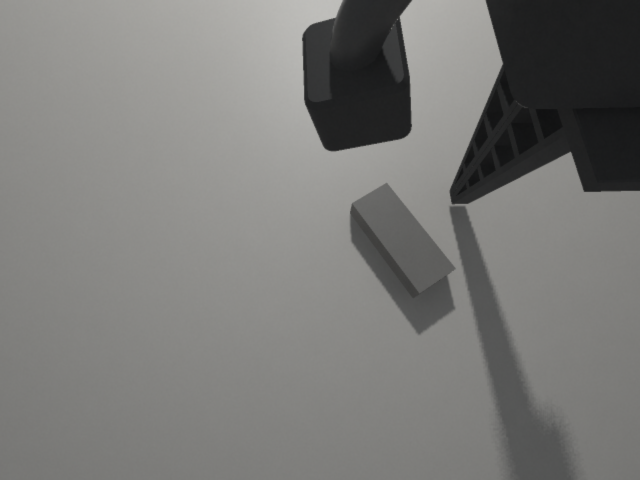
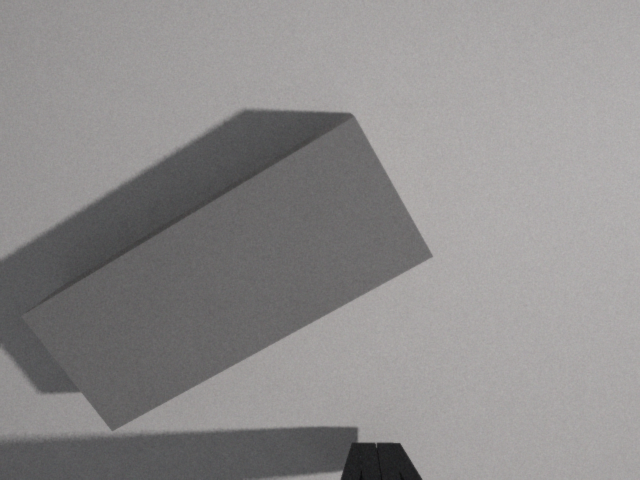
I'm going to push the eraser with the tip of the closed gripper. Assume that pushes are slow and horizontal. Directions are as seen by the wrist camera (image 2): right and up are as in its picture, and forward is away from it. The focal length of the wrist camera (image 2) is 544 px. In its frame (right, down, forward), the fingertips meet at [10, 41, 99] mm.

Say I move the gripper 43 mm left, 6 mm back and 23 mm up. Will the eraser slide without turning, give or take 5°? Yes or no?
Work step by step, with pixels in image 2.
The push goes from [375, 465] to [128, 343].
In image 2, it goes mostly left.
The center of mass is at [230, 273].
The push's line passes below the center of mass.
Pushing left, below the center of mass, turns it clockwise.
Answer: No

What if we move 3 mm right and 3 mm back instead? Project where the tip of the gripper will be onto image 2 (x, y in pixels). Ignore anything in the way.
[396, 471]
